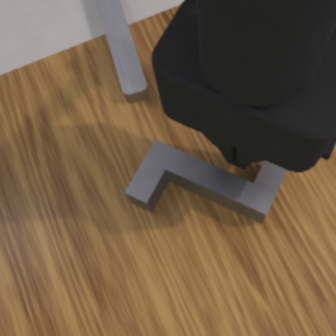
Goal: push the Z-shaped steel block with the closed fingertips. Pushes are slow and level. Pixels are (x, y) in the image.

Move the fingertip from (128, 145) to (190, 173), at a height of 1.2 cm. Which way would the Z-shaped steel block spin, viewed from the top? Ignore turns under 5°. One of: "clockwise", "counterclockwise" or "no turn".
no turn
